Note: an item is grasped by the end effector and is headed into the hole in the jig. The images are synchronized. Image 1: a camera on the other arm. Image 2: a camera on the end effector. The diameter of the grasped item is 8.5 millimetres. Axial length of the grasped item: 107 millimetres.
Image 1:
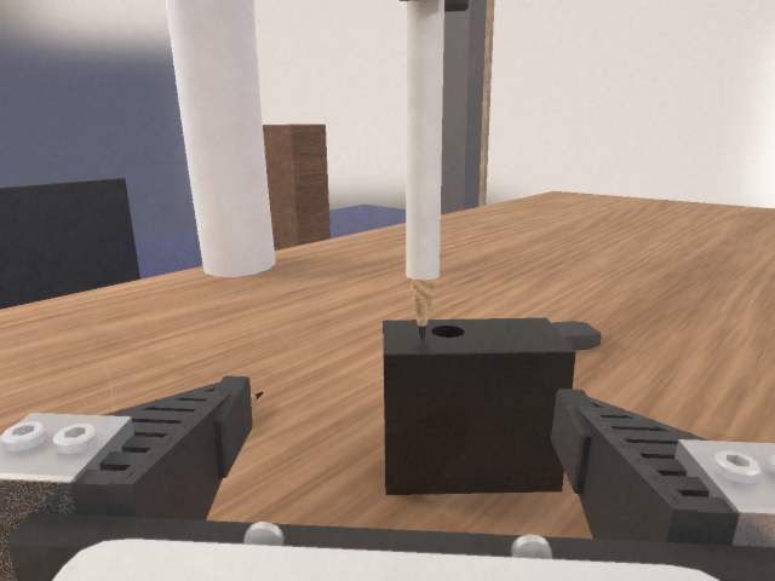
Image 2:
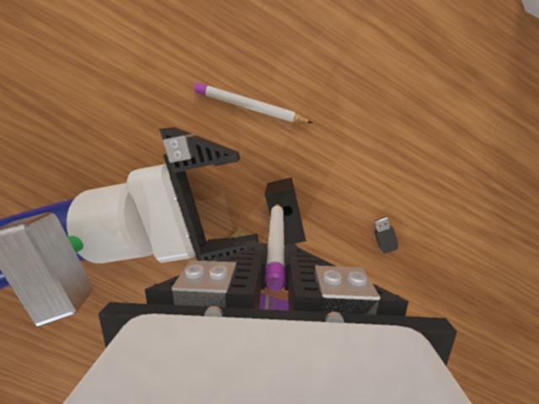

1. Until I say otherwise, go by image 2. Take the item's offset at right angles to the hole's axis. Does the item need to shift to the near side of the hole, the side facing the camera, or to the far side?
far
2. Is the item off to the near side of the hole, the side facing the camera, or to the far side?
near
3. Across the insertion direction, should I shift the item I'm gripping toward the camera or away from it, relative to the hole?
I should shift it away from the camera.
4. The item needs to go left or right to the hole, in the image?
Right
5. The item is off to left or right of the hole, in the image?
Left
